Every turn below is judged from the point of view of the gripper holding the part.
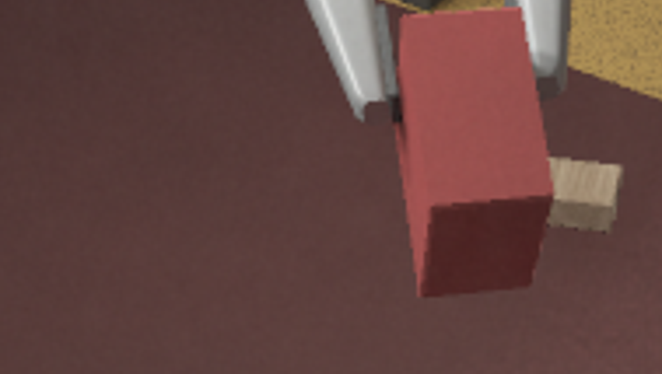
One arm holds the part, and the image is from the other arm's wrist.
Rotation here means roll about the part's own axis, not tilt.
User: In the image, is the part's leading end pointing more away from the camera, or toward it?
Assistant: toward
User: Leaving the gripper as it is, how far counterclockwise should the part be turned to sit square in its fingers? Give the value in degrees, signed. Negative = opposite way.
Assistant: -7
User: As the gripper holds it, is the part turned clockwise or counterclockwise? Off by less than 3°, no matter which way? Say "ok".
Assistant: counterclockwise
